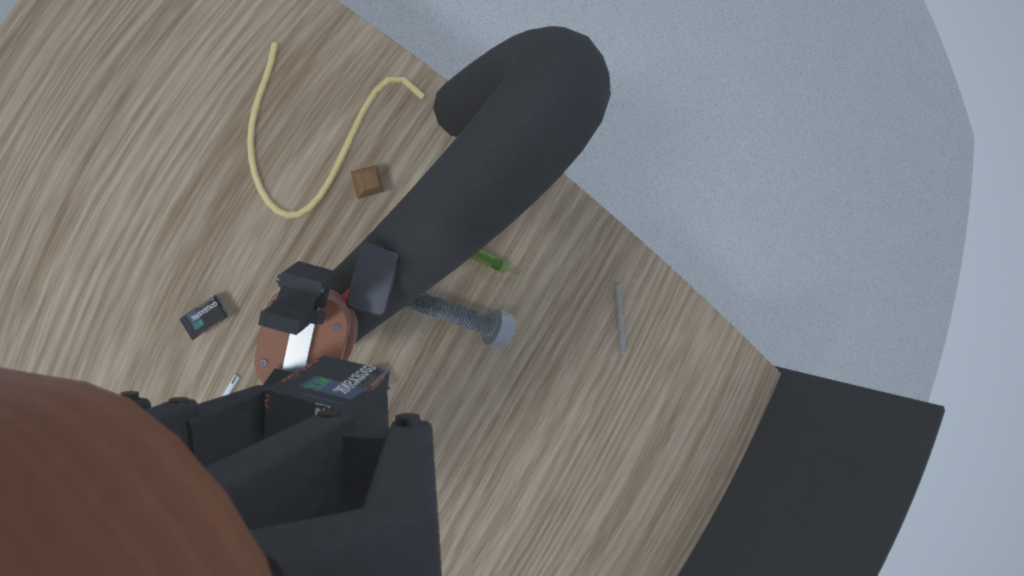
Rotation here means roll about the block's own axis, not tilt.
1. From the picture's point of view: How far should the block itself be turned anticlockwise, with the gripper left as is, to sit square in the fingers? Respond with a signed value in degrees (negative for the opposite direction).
11

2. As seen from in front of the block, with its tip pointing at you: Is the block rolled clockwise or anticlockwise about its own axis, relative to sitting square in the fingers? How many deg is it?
anticlockwise, 11°
